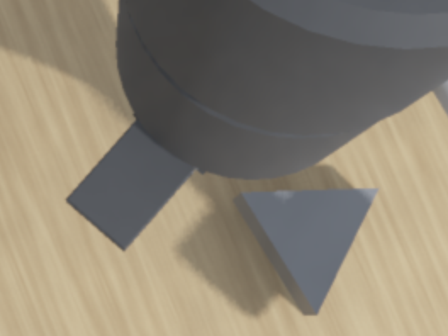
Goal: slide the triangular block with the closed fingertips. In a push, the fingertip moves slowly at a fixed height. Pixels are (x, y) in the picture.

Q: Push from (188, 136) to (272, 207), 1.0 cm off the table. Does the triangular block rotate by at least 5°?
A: Yes
